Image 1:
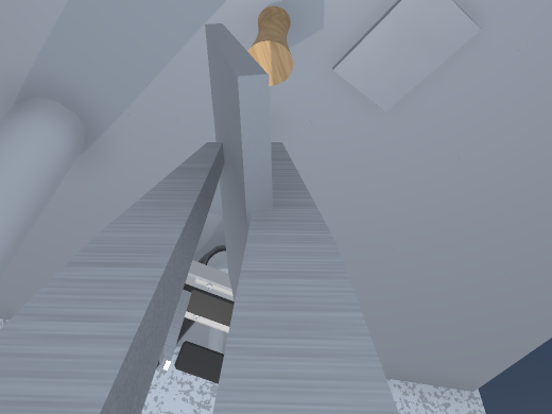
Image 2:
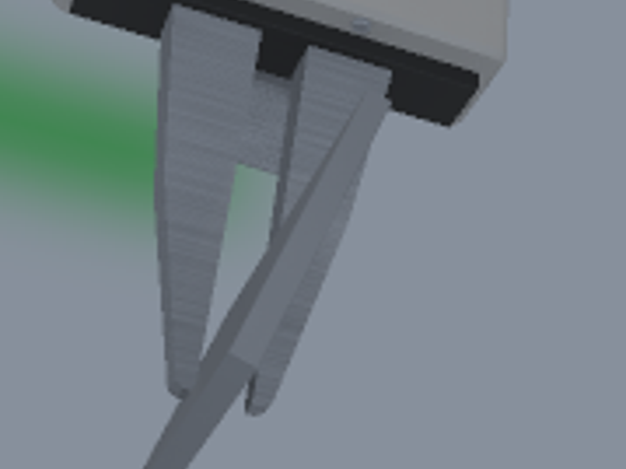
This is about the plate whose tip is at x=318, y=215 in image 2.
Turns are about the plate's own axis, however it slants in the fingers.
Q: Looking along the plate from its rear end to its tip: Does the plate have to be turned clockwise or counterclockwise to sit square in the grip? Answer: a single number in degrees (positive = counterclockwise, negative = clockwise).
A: -17
